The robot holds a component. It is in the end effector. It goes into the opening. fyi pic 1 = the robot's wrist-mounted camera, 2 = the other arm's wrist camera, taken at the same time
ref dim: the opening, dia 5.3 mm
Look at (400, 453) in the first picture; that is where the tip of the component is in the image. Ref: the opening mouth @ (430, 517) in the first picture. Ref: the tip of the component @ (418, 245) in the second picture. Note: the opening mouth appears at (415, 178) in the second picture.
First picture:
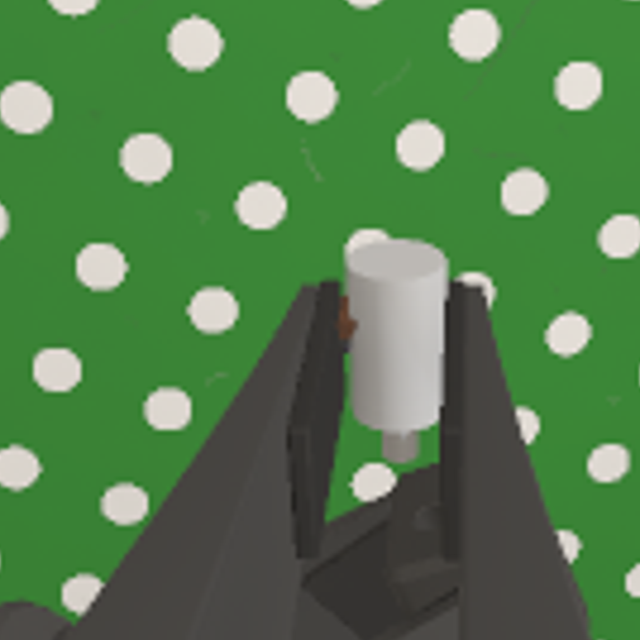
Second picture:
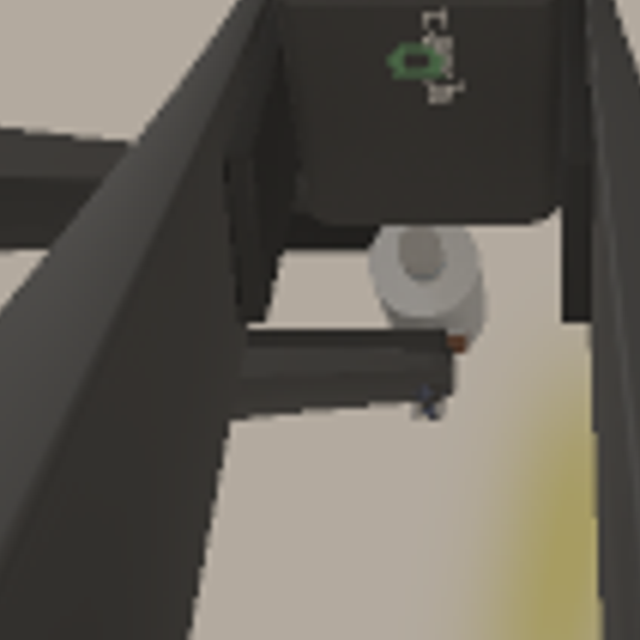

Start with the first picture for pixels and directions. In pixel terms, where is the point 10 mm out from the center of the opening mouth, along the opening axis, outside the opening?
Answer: (403, 458)
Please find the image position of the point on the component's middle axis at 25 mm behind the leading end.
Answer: (396, 279)
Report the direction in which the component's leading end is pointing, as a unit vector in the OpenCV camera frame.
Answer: [0.01, 0.88, 0.48]
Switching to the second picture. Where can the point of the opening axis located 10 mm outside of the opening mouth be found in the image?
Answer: (420, 238)
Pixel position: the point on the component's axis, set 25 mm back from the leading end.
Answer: (435, 303)
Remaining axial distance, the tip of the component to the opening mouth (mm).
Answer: 11 mm
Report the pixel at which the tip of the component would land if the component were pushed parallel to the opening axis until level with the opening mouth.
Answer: (413, 179)
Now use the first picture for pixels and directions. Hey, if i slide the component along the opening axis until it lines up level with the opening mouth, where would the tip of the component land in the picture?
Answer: (430, 518)
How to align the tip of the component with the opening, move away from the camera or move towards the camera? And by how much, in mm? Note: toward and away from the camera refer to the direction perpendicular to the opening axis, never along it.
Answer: 0 mm
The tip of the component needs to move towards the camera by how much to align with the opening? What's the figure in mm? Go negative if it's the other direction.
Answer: 0
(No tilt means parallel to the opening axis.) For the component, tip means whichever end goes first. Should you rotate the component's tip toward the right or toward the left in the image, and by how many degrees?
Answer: Toward the right, 20°
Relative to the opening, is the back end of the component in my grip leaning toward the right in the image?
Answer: Yes
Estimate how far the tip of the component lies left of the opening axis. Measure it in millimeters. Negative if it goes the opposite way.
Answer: 0
